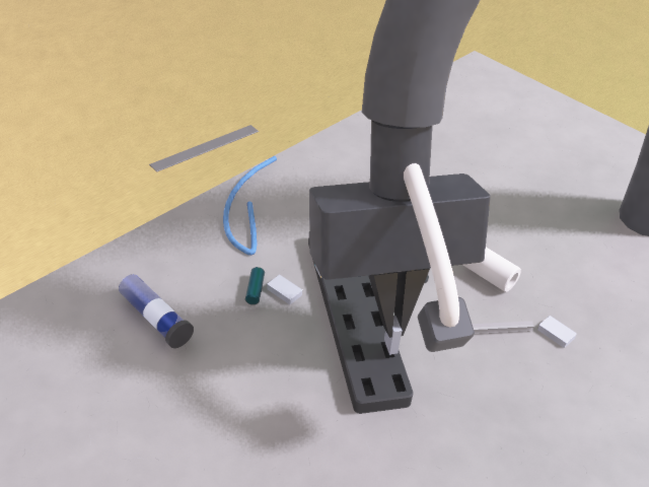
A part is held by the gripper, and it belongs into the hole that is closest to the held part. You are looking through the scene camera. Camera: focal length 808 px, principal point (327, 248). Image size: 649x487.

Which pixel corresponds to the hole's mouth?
(387, 349)
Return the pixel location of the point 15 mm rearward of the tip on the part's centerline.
(392, 334)
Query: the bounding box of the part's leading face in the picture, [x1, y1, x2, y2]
[384, 338, 397, 354]
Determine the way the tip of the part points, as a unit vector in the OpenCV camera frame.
[-0.06, 0.73, 0.68]
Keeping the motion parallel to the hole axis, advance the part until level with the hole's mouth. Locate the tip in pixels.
(389, 351)
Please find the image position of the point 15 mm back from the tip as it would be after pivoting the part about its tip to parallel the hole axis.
(392, 334)
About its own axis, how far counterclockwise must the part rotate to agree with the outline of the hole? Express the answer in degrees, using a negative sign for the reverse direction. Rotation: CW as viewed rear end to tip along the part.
-1
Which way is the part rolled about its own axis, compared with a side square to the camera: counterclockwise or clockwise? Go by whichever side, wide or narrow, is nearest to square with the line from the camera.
Counterclockwise
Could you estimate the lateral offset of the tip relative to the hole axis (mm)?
2.4
